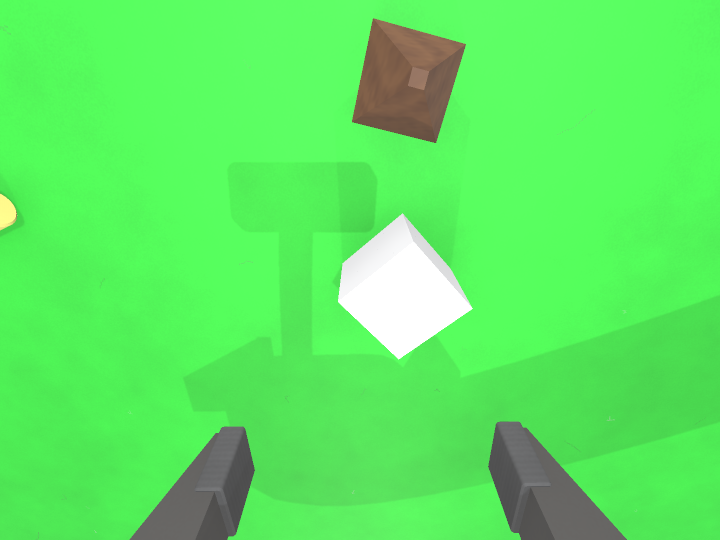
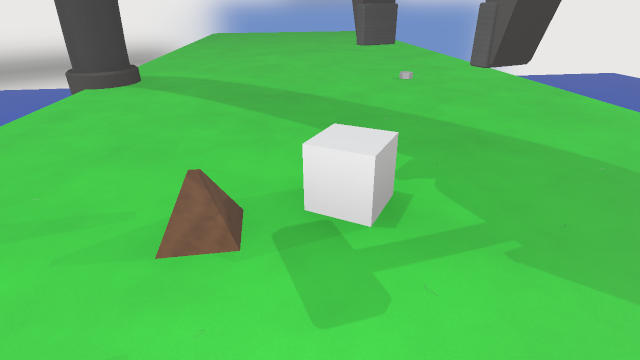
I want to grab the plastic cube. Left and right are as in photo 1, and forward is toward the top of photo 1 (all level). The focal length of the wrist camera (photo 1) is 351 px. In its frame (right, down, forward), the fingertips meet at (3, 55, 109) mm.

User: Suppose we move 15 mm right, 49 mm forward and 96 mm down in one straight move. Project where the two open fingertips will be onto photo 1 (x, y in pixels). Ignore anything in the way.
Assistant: (322, 212) and (472, 208)

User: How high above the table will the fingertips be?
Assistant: -19 mm

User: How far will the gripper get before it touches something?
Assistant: About 88 mm
